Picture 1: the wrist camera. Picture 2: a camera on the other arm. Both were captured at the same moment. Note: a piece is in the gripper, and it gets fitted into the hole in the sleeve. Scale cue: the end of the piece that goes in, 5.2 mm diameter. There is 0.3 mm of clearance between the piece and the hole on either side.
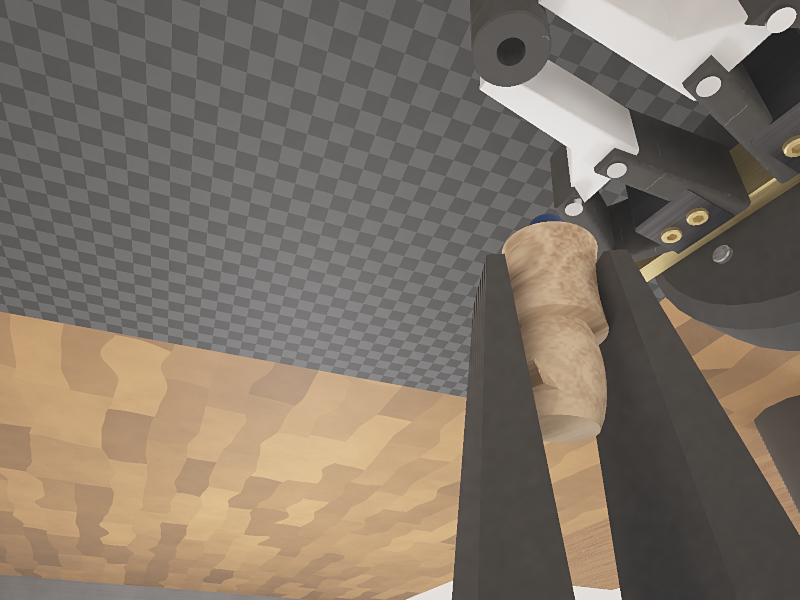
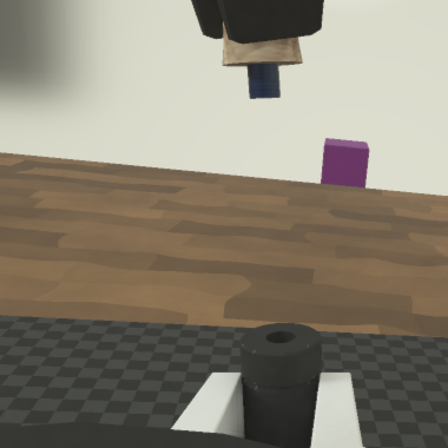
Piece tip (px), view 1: [546, 225]
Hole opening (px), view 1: [511, 52]
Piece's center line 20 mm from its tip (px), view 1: [554, 339]
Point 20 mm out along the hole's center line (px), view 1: [517, 112]
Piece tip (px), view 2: [265, 98]
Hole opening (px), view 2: [280, 337]
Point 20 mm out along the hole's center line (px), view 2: [277, 235]
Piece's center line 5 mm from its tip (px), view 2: [263, 67]
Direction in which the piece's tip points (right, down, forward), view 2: [0.04, 0.97, 0.22]
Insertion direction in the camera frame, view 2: [0.00, 0.97, 0.26]
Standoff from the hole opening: 0.0447 m
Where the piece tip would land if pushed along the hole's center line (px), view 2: [274, 345]
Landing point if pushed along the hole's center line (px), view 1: [524, 63]
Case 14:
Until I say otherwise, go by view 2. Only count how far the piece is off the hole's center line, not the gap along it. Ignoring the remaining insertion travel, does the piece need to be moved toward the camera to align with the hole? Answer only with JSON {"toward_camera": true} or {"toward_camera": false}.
{"toward_camera": false}
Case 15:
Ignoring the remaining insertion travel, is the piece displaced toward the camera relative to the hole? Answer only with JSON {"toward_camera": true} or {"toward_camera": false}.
{"toward_camera": true}
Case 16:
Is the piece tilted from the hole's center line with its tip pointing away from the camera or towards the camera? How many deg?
2.3° towards
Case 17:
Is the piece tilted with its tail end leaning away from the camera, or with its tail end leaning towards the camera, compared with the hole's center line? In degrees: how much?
2.3° away
